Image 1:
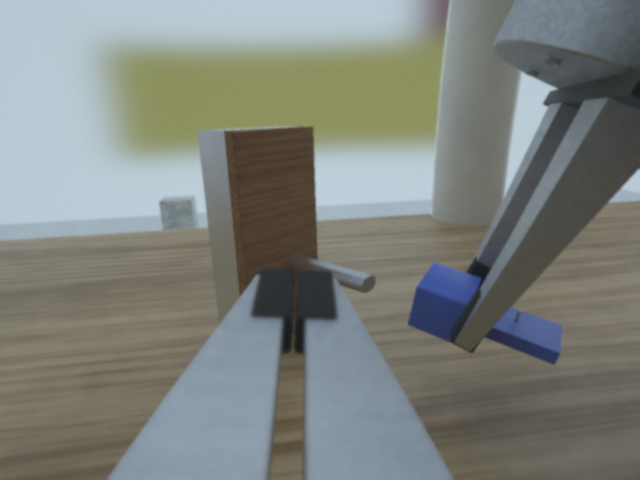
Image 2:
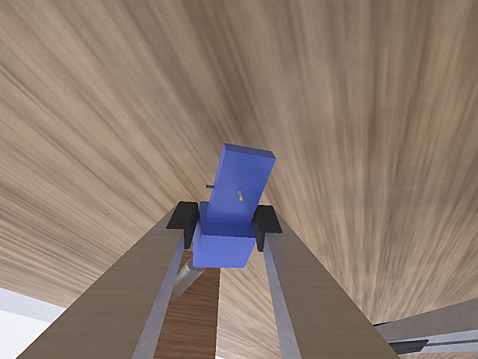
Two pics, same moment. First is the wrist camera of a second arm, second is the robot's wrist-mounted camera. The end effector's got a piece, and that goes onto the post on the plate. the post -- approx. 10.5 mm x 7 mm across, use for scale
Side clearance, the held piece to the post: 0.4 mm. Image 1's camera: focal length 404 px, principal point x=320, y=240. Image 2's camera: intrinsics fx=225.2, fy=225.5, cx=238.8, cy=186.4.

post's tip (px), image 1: x=369, y=284
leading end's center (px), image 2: x=218, y=249
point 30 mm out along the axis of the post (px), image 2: x=220, y=237

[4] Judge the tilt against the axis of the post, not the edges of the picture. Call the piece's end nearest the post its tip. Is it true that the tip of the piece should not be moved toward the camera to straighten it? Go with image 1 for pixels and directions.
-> Yes
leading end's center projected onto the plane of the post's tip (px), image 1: x=367, y=277

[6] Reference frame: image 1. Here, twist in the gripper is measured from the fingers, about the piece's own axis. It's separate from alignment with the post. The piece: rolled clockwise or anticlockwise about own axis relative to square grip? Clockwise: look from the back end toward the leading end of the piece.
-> anticlockwise
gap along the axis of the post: 26 mm
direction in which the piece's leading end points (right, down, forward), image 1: [-0.86, -0.31, 0.41]

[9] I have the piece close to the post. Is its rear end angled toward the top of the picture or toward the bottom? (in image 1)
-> Bottom

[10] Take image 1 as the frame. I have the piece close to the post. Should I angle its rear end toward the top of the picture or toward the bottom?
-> Top
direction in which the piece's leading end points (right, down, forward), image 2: [-0.26, 0.80, 0.54]
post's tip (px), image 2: x=196, y=264
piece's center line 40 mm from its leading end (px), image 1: x=529, y=333

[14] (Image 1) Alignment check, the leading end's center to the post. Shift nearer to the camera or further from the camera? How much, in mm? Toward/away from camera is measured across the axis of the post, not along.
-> further, 3 mm

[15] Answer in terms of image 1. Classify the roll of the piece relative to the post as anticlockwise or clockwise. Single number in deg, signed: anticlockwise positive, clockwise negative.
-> +5
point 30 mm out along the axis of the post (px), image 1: x=432, y=302
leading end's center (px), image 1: x=420, y=292
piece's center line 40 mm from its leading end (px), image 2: x=242, y=175
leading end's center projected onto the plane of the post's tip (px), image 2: x=198, y=271

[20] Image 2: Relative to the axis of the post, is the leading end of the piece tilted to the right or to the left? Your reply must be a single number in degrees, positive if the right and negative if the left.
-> +12

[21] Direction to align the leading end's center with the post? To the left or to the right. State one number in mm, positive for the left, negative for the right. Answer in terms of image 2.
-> +1
